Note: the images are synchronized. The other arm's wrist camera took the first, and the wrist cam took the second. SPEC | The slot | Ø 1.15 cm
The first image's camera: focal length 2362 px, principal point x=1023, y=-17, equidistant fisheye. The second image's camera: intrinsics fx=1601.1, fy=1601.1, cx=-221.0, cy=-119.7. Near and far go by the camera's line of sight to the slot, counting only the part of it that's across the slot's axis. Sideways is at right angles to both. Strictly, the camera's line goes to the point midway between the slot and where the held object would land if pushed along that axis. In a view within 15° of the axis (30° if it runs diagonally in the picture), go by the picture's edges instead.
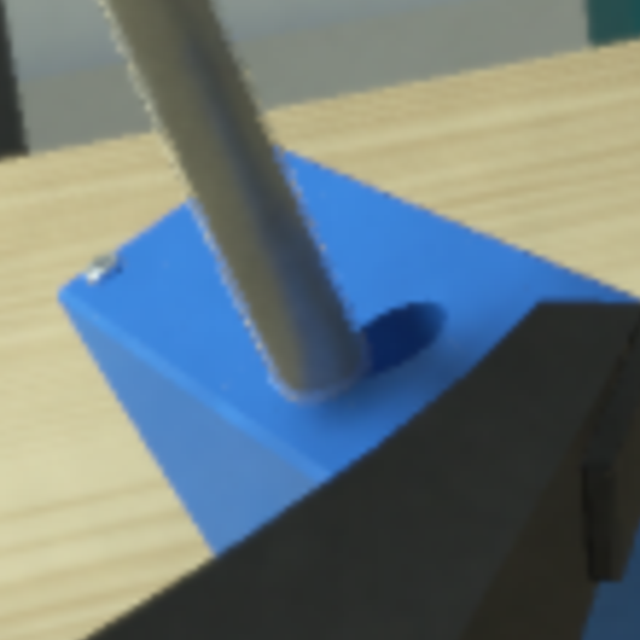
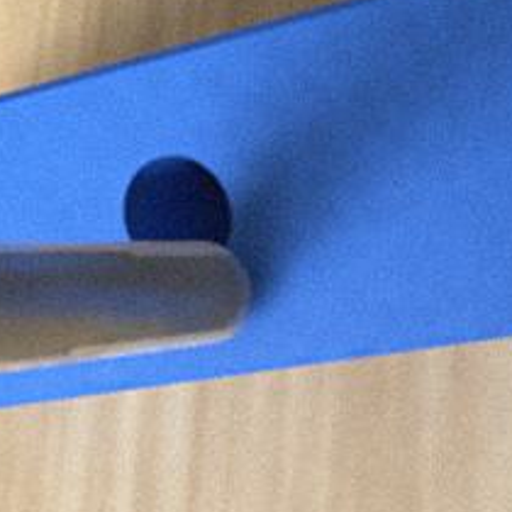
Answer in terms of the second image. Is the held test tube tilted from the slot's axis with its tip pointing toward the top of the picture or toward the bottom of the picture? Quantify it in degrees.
3 degrees down

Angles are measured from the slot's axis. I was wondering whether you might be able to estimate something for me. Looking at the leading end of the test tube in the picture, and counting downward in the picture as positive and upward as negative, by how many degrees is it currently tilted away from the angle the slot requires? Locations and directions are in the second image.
+3°

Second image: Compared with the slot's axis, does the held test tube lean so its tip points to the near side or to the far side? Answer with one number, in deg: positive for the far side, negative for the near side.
4

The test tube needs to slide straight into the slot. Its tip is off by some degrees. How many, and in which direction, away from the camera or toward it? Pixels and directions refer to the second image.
4 degrees, away from the camera.

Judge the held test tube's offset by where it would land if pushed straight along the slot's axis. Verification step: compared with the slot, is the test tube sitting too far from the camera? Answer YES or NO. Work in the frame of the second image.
NO

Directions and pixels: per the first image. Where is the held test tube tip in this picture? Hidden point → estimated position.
x=326, y=375

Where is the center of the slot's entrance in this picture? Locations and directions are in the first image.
x=391, y=338

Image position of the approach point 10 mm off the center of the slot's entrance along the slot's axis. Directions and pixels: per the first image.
x=343, y=250

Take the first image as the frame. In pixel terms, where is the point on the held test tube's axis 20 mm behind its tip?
x=241, y=188

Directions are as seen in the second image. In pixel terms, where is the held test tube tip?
x=207, y=291

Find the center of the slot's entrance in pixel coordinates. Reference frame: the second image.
x=176, y=214

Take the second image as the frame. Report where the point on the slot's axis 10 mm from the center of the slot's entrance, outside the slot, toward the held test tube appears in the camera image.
x=128, y=220

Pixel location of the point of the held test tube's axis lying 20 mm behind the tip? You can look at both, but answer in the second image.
x=118, y=298

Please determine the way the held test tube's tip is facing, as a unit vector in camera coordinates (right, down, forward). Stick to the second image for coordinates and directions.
[0.59, 0.18, 0.79]

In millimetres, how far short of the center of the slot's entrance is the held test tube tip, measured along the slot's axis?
1.8 mm

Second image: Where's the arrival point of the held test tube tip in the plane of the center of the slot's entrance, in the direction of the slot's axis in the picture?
x=215, y=290

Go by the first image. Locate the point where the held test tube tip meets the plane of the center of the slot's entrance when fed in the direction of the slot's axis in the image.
x=336, y=391
